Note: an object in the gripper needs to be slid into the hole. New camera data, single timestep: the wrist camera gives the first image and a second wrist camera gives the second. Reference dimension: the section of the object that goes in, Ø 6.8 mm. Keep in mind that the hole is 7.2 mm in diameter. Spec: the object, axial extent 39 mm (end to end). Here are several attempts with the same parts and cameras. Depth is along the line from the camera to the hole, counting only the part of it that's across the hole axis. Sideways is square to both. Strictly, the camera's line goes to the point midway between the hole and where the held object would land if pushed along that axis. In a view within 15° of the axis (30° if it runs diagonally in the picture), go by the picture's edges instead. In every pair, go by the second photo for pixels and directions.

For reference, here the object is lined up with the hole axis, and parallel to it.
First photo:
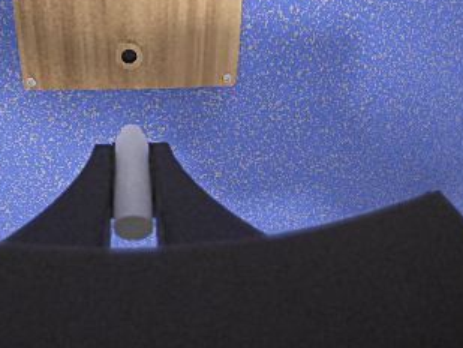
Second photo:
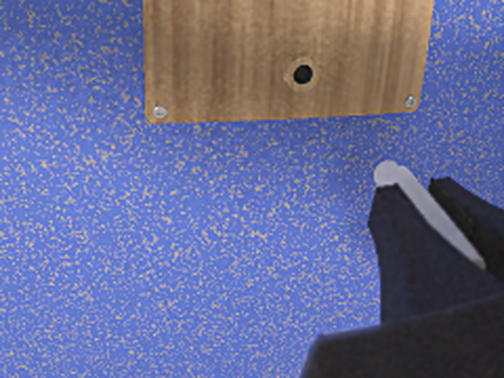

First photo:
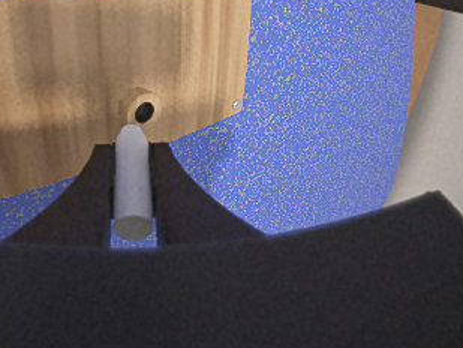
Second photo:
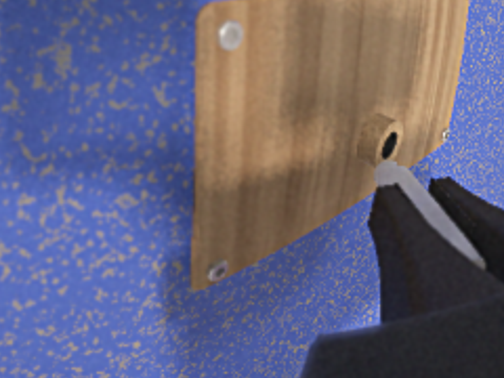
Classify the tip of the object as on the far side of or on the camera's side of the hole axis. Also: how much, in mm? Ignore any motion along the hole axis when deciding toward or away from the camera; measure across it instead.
camera's side, 5.3 mm
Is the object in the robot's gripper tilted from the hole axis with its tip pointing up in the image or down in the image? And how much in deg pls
up, 16 degrees

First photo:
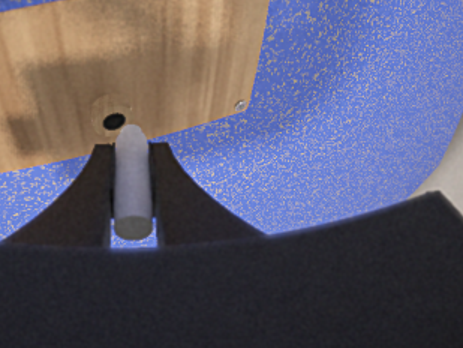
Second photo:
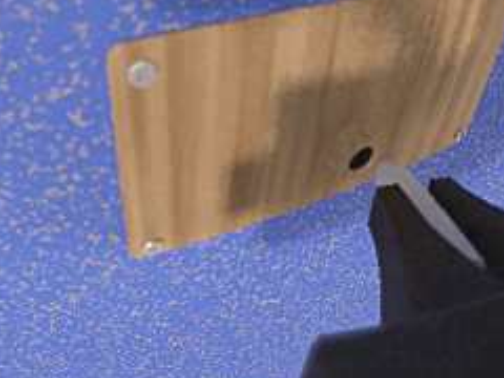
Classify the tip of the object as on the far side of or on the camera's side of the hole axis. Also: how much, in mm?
far side, 3.1 mm

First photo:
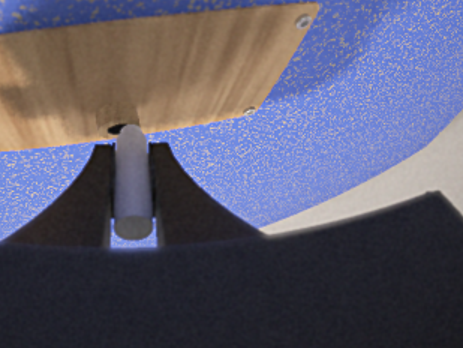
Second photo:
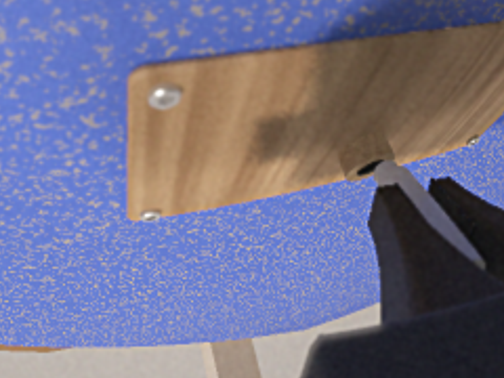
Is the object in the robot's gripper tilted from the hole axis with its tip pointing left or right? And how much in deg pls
left, 10 degrees

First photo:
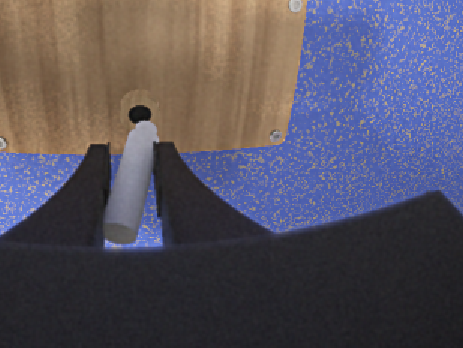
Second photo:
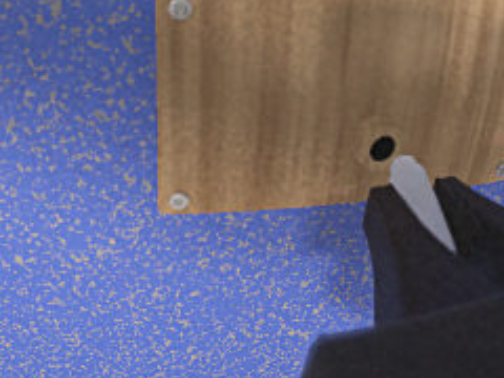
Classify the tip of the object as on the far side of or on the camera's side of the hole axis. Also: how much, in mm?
far side, 1.2 mm
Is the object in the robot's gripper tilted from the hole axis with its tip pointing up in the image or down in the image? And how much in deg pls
up, 13 degrees
